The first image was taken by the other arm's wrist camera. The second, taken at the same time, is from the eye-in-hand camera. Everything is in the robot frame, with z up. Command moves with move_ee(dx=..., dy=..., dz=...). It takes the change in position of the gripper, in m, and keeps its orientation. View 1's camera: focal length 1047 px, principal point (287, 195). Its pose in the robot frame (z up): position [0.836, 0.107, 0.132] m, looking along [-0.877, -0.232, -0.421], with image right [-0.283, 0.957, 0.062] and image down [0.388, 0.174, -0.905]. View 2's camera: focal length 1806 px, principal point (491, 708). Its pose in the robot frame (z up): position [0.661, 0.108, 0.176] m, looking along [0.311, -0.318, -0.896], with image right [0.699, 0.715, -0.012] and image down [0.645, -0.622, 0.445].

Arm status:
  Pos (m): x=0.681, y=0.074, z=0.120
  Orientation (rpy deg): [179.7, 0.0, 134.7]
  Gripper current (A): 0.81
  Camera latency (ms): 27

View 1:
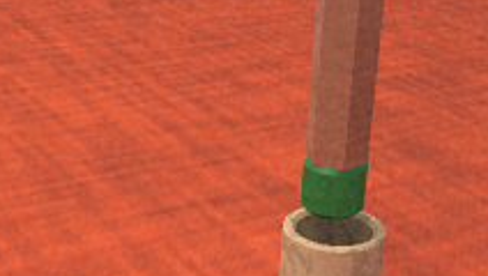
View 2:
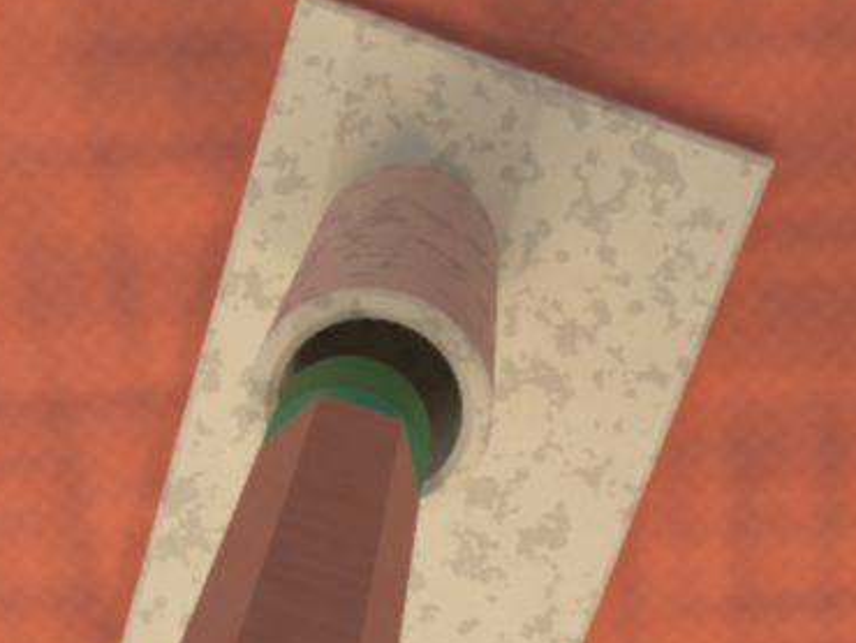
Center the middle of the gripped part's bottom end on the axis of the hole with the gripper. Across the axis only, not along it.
move_ee(dx=0.000, dy=0.001, dz=0.000)
